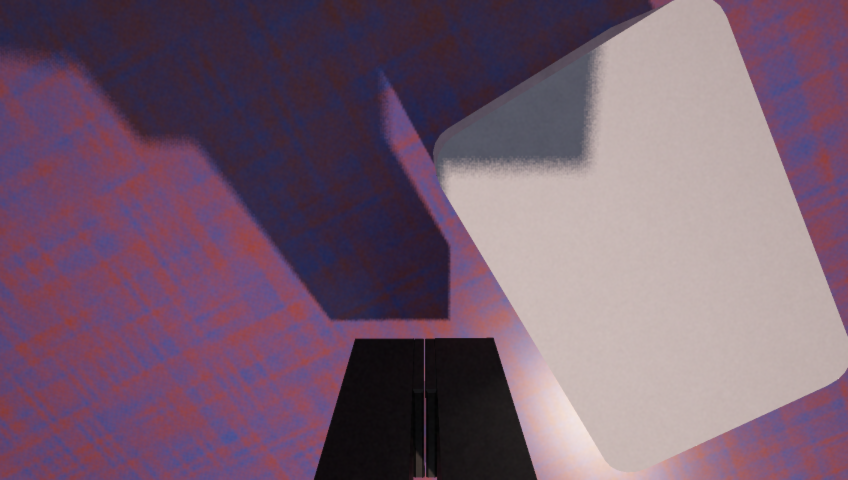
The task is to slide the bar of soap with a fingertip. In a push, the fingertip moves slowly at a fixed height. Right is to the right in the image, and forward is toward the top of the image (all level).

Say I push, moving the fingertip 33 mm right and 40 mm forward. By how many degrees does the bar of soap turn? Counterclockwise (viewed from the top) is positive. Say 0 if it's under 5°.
-32

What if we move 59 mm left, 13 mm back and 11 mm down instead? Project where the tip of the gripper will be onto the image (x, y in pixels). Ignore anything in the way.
(195, 395)

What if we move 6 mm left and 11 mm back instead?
(397, 416)

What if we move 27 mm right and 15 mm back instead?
(539, 431)
